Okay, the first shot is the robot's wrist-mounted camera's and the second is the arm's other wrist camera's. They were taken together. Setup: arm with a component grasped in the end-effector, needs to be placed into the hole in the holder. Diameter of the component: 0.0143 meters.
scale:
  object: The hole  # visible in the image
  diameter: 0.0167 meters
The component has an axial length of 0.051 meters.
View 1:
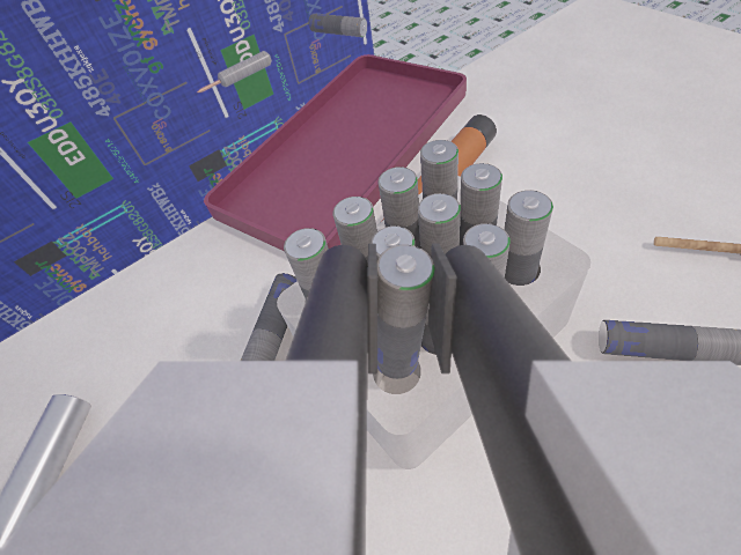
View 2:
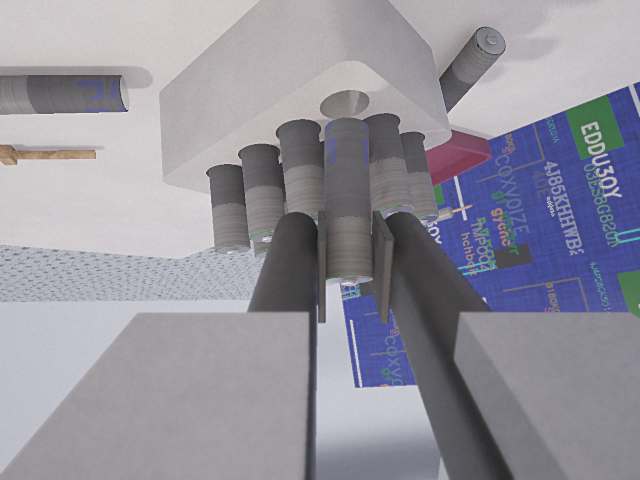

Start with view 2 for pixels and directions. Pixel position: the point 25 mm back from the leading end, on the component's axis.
[347, 200]
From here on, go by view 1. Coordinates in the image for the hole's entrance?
[396, 371]
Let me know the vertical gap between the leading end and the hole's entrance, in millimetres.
8.0 mm
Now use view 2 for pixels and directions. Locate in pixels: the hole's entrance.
[344, 105]
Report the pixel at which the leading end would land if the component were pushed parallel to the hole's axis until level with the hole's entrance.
[342, 106]
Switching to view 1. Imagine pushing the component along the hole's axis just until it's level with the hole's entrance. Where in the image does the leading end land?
[398, 369]
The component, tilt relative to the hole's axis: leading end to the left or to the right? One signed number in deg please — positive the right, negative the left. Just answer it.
-8
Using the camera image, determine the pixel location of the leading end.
[396, 359]
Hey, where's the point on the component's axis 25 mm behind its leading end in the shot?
[400, 319]
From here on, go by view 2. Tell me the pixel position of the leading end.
[346, 128]
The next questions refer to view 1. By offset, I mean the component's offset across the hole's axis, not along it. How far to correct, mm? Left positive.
0.7 mm
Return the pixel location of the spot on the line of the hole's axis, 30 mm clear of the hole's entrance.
[387, 327]
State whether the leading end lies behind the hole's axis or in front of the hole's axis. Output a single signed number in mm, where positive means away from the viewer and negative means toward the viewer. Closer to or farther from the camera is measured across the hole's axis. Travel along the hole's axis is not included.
0.4
